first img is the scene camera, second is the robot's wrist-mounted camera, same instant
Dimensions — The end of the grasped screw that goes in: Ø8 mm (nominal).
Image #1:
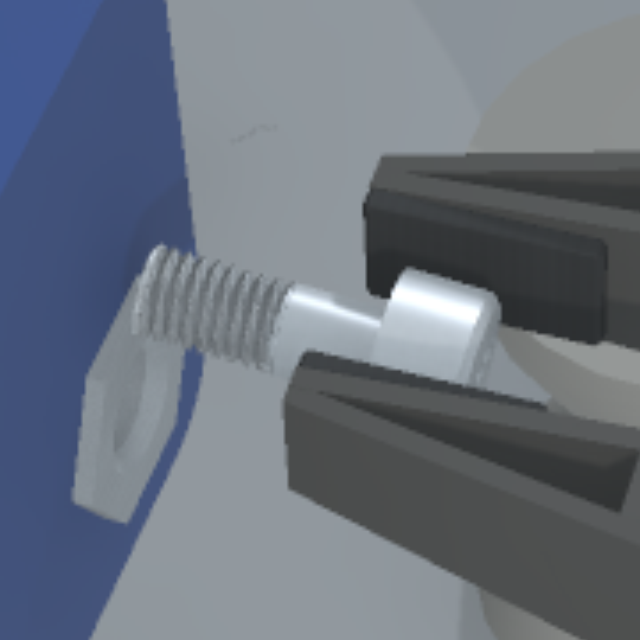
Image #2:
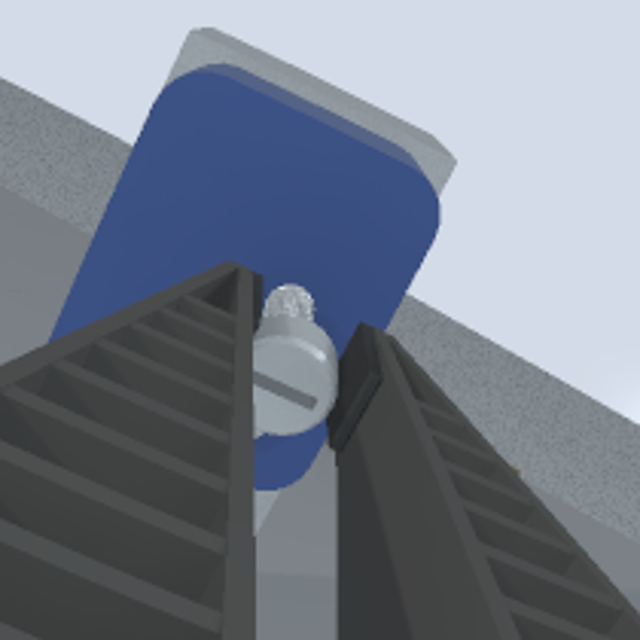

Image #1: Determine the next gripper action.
Swing the grasped screw's back end 2° up in the image and 7° closer to the camera, pivoting on its tip. Move the grasped screw 9.3 mm down in the image and 11.4 mm farther from the camera. Then push it straight in.
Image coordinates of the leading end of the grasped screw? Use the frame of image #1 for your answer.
(145, 288)
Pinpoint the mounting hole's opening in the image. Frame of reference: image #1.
(141, 403)
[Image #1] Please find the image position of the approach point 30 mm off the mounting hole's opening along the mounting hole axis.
(479, 491)
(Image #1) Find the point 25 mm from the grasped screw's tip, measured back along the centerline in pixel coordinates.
(437, 374)
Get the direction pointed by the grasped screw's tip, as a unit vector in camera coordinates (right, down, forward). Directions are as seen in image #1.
[-0.95, -0.28, 0.14]
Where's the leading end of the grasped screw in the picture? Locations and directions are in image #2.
(289, 306)
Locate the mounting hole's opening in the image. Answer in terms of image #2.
(245, 378)
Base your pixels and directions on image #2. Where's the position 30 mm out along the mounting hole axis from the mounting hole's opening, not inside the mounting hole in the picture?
(230, 454)
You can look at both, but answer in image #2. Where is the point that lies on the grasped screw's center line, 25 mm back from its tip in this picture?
(282, 378)
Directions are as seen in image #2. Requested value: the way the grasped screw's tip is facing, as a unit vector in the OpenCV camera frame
[0.08, -0.42, 0.90]
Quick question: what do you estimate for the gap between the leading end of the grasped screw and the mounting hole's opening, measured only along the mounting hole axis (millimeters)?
1.3 mm
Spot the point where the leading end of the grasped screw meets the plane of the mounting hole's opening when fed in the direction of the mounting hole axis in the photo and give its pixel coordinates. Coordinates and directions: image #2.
(290, 304)
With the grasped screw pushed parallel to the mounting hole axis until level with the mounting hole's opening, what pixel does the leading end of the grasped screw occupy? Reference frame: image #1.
(130, 284)
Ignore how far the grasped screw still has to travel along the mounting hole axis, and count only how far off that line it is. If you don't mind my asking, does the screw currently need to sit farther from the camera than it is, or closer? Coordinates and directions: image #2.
farther
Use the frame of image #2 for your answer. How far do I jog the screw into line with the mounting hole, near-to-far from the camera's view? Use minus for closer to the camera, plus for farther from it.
+13.7 mm
